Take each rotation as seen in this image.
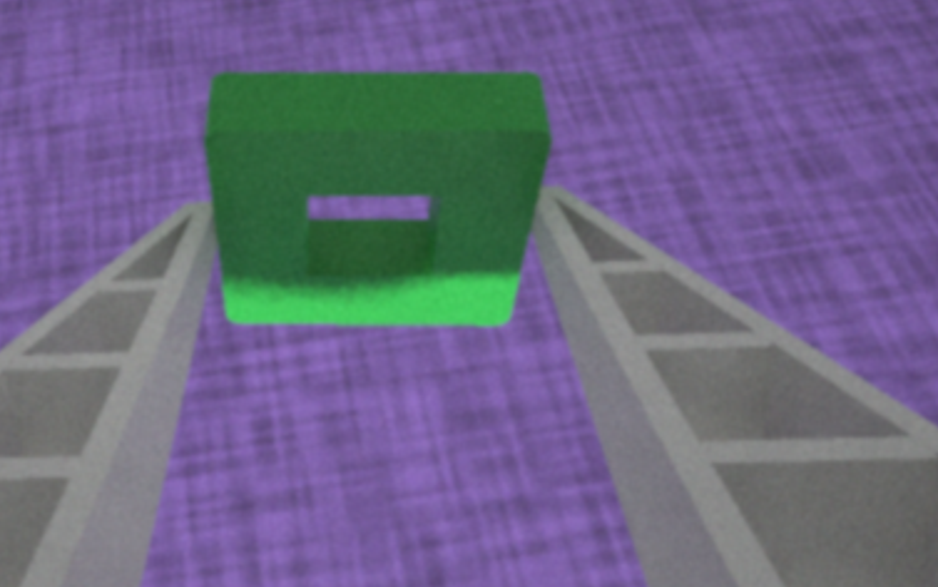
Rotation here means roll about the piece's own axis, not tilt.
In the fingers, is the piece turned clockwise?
yes
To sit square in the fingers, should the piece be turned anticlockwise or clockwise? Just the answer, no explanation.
anticlockwise
